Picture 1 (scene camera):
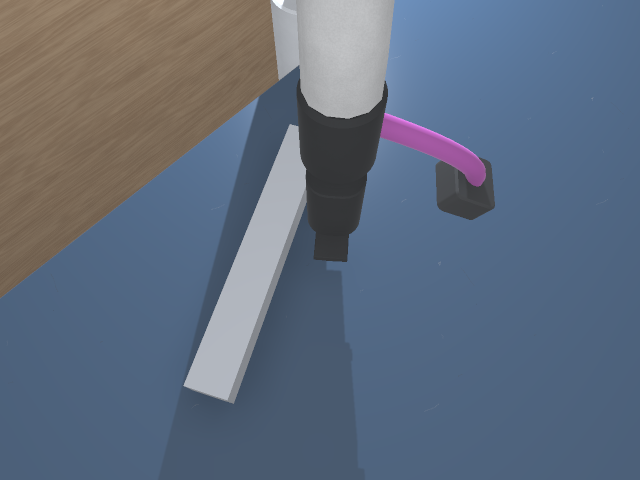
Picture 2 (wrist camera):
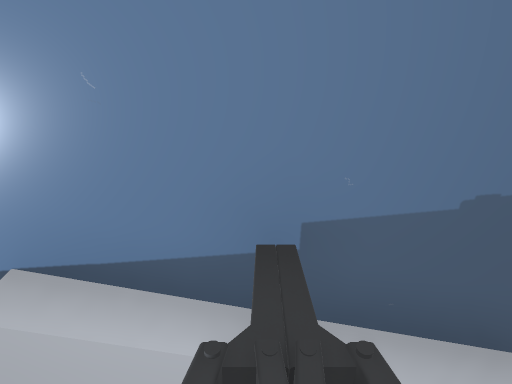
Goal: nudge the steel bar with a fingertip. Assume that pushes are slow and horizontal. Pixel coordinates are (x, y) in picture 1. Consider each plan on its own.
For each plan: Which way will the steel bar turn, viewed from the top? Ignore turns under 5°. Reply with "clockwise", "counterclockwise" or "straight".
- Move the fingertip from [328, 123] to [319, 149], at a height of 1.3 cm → straight
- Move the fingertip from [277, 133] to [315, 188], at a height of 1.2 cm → clockwise
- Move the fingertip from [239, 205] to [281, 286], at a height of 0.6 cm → straight
